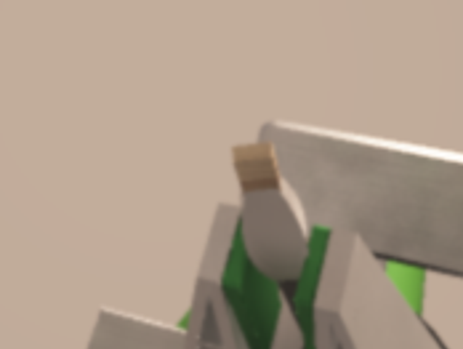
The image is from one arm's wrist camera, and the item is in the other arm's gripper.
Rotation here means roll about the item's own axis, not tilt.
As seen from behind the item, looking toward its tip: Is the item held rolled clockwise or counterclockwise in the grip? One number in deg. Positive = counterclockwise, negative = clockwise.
-19.5

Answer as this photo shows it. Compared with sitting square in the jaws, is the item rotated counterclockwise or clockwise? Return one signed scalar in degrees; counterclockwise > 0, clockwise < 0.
+19.5

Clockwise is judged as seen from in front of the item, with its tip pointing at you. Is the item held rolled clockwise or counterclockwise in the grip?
counterclockwise

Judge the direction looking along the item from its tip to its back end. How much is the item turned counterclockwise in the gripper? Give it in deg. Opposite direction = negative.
+19.5
